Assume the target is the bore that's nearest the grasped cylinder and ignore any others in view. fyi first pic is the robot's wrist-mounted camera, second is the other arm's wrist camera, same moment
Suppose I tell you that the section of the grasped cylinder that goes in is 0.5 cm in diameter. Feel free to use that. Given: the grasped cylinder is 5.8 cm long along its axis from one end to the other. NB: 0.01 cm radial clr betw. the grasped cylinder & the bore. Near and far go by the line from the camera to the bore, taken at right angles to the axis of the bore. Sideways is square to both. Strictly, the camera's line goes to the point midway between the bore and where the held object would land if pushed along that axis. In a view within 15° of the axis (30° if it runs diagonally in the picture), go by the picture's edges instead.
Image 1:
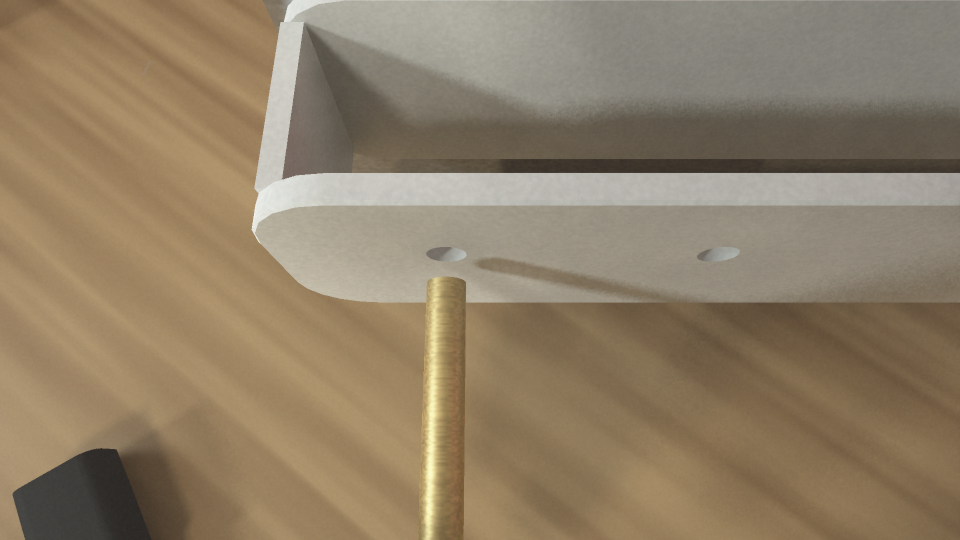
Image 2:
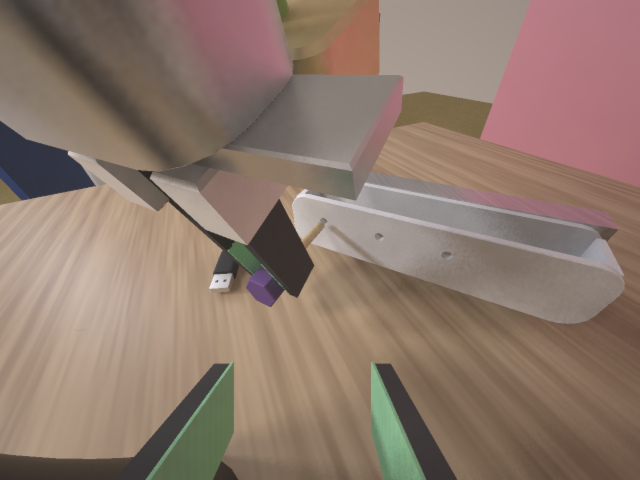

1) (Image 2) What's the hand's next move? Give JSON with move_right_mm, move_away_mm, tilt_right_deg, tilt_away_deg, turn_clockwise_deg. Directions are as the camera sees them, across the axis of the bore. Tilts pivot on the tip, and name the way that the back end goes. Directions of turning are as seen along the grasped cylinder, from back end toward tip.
{"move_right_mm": -0.1, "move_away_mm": 0.0, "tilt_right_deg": 0, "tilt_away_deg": 0, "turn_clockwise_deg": 0}
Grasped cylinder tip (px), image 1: (446, 283)
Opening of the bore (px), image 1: (446, 254)
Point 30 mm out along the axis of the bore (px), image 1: (440, 505)
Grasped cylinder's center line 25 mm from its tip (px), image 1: (441, 494)
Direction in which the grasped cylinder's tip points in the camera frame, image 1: [0.00, -0.94, 0.35]
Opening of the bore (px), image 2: (323, 221)
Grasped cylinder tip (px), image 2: (321, 225)
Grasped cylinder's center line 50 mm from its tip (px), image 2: (270, 281)
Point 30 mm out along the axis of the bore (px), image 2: (297, 250)
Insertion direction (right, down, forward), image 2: [0.48, -0.58, 0.66]
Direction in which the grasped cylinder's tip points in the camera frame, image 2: [0.48, -0.58, 0.66]
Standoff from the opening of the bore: 4 mm
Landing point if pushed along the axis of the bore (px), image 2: (323, 221)
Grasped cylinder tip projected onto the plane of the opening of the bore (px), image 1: (447, 254)
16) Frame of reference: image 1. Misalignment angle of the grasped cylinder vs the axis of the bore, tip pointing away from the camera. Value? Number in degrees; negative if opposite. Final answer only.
0
